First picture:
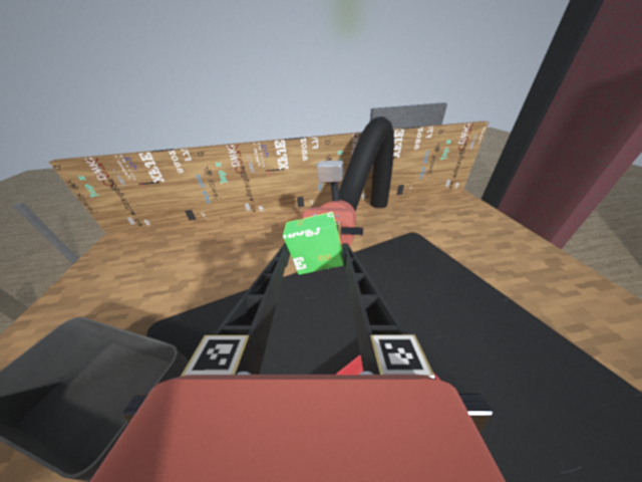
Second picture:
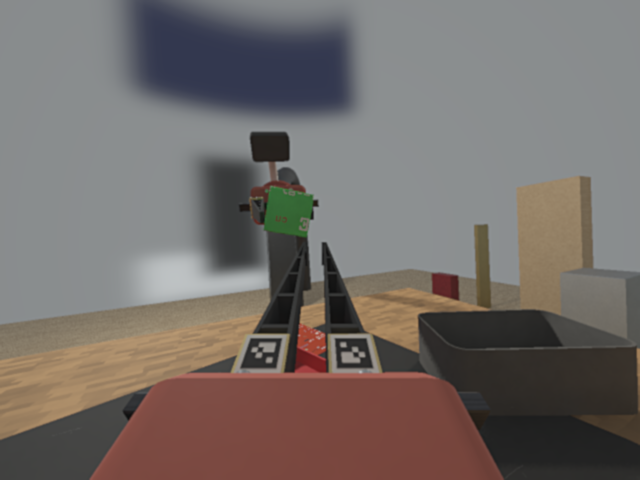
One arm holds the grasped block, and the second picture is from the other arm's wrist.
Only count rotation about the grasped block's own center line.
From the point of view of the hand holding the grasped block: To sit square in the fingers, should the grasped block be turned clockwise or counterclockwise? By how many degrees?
Clockwise, 14°
